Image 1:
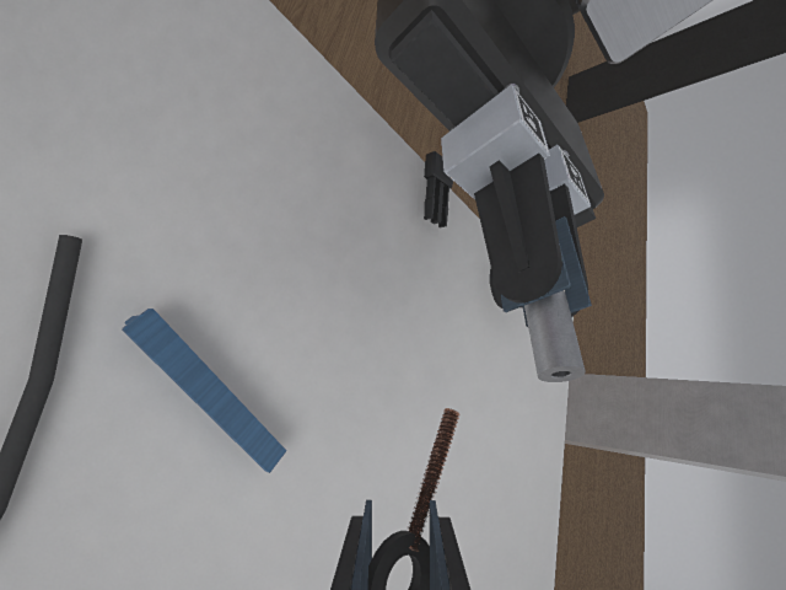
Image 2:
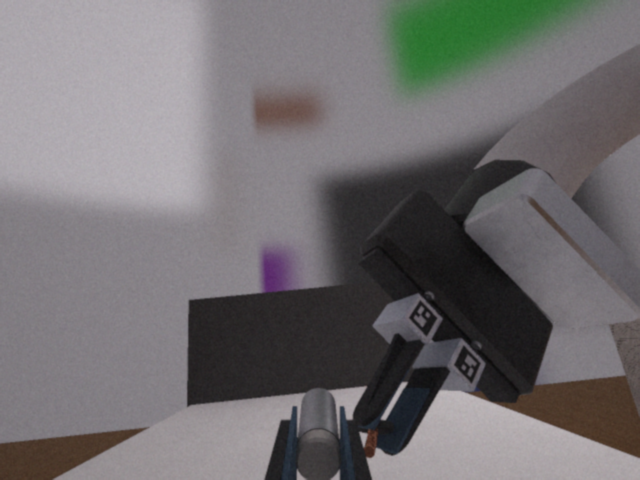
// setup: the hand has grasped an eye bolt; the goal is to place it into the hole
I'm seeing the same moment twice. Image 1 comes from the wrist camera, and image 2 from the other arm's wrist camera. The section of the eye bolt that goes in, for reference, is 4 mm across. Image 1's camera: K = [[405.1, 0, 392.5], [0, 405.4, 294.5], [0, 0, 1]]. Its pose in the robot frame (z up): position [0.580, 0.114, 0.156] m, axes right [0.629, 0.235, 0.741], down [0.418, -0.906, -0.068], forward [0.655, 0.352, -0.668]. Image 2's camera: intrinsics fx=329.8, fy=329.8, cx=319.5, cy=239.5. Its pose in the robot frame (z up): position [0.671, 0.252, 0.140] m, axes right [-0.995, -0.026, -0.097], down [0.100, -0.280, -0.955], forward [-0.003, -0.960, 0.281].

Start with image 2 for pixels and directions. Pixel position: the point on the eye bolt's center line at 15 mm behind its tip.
[371, 439]
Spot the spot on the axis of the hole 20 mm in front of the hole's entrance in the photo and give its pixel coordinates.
[318, 377]
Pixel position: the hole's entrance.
[318, 405]
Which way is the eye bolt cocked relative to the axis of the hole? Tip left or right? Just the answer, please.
left
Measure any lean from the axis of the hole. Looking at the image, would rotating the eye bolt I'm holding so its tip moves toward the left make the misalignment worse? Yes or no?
Yes
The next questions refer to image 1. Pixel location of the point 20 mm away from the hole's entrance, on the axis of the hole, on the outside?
[580, 464]
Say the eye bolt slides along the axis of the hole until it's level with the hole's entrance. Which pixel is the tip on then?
[450, 376]
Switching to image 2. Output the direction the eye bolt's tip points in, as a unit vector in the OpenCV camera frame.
[-0.20, -0.28, -0.94]
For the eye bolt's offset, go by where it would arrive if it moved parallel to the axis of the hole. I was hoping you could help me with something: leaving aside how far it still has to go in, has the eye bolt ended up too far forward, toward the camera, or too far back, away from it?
back
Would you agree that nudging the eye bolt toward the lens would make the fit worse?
No
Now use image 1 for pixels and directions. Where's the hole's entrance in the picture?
[561, 374]
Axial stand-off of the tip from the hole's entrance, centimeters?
0.85 cm
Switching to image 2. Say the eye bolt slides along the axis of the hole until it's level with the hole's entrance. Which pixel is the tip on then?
[373, 469]
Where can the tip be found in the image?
[369, 451]
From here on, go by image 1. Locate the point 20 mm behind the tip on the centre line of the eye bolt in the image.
[424, 501]
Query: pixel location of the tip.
[452, 411]
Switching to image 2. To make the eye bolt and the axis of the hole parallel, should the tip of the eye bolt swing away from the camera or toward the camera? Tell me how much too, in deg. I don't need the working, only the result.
19° away
